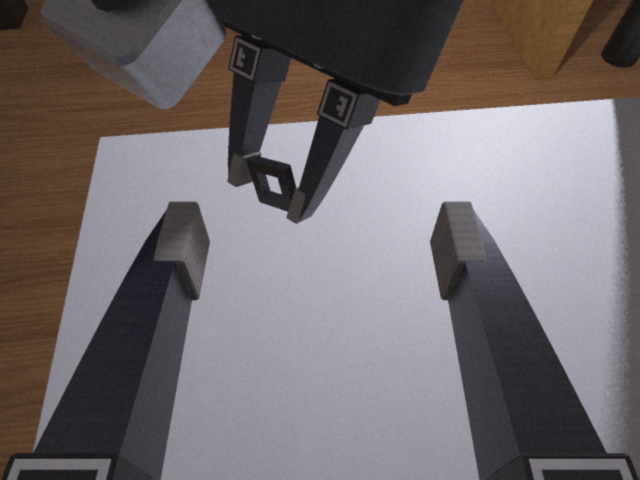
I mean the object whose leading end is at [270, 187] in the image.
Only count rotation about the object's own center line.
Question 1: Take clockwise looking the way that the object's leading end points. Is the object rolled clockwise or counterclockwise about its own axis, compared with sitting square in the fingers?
Clockwise
